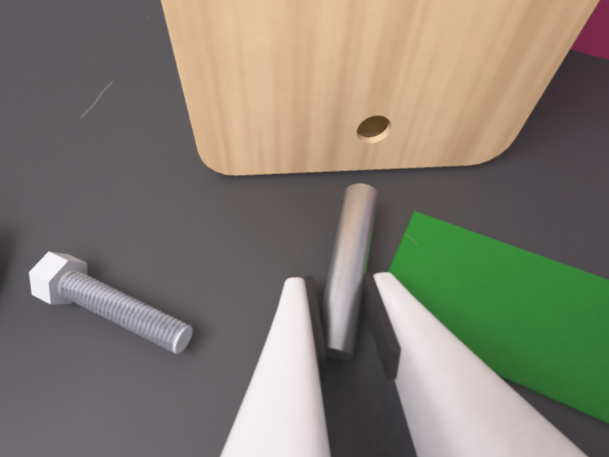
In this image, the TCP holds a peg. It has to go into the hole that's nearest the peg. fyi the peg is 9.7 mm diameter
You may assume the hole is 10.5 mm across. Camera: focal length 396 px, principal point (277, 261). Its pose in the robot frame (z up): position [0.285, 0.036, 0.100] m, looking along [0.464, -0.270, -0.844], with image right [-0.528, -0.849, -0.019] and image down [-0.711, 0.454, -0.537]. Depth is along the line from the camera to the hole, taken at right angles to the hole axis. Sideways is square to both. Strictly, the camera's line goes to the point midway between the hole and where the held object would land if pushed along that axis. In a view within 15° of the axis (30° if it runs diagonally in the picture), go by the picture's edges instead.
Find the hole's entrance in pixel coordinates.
(373, 129)

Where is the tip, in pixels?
(361, 194)

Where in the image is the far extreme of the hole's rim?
(376, 142)

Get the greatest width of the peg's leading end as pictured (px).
33 px

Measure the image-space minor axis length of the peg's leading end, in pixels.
20 px

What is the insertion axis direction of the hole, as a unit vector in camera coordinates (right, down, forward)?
[-0.04, -0.84, 0.54]

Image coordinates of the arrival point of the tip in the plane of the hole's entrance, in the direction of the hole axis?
(352, 148)

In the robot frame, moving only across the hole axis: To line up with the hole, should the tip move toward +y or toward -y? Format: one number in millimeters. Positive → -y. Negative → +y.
5

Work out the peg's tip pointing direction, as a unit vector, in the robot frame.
[0.69, -0.71, 0.11]

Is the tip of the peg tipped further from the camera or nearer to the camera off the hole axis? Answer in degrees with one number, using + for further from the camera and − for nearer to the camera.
-1

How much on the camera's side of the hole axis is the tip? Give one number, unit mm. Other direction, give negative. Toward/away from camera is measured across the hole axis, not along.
-5

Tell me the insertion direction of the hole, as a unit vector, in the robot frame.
[0.87, -0.49, 0.00]

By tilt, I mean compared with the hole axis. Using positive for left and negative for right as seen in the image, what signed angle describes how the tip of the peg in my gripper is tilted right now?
-17°

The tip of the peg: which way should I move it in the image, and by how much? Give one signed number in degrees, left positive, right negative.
17°
